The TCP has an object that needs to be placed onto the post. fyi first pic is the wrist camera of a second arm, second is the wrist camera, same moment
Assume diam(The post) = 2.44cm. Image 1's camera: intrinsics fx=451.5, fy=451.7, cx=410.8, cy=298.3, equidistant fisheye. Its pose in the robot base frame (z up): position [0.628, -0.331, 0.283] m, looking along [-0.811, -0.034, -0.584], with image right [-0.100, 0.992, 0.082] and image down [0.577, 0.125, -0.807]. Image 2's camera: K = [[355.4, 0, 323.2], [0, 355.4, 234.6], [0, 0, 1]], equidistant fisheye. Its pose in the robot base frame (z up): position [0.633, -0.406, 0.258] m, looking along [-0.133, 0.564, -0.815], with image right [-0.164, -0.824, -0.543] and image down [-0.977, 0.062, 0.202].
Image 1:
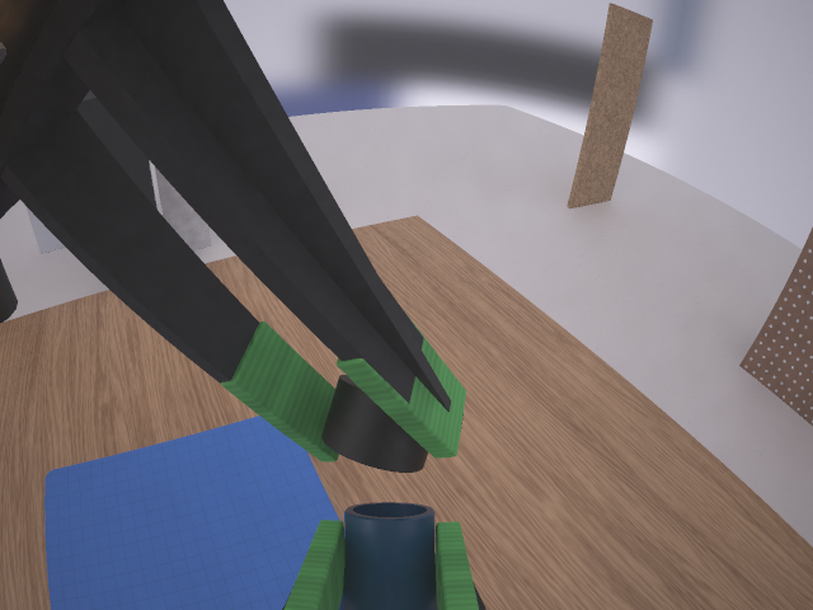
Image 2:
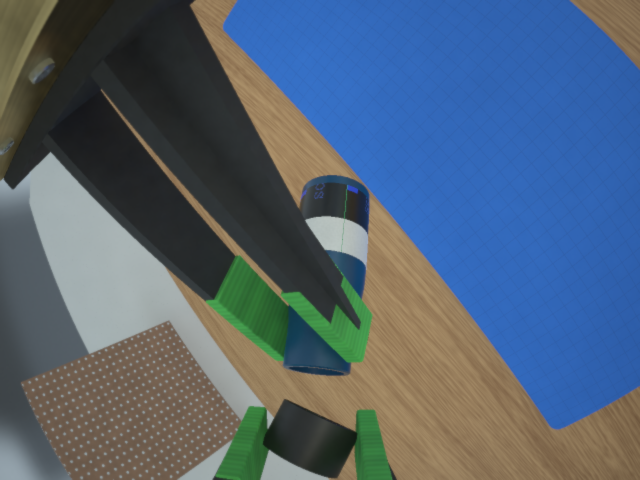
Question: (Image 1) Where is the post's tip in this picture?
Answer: [389, 509]
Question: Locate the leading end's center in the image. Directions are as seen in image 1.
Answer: [372, 451]
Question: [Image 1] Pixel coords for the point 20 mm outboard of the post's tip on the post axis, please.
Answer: [389, 437]
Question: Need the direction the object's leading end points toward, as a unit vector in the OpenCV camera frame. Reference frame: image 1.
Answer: [-0.29, 0.95, -0.08]
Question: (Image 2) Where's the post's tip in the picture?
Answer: [316, 371]
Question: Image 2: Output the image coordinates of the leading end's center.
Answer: [322, 416]
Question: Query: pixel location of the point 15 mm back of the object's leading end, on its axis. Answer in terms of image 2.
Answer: [302, 454]
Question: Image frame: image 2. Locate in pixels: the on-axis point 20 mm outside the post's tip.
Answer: [310, 425]
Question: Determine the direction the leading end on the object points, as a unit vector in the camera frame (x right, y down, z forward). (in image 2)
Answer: [0.44, -0.79, 0.42]
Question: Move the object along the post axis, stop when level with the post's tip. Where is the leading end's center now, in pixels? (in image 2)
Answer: [326, 371]
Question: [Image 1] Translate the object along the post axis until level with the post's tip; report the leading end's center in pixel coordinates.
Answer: [372, 509]
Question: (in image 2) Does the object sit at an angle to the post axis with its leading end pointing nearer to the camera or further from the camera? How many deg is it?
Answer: Nearer, 1°
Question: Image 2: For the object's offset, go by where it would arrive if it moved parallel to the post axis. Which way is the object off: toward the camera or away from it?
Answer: Toward the camera, 2.7 mm.
